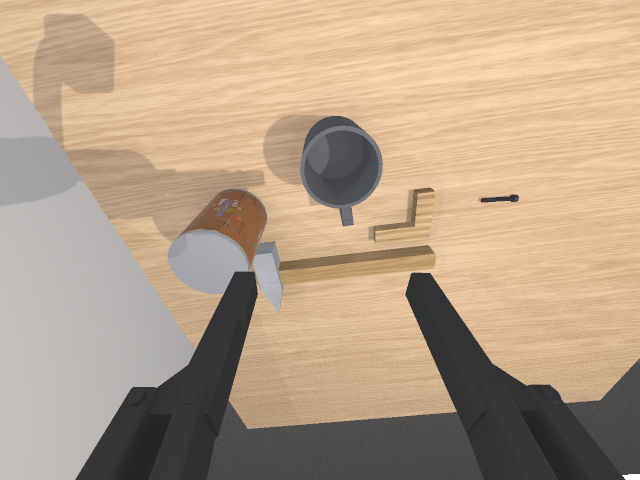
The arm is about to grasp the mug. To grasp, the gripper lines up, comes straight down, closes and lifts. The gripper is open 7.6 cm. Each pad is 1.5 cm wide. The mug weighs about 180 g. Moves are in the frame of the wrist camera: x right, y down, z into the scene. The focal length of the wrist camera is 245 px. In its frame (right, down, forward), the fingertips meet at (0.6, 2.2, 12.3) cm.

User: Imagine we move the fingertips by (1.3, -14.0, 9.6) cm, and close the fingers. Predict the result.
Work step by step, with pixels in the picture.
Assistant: Open fingertips: (299, 106) and (384, 109)
Their height above the table: 5.0 cm
Way in: clear.
Between the pads: nothing. They close 0.3 cm to the side of it.
Answer: The fingers miss it, and close on air.
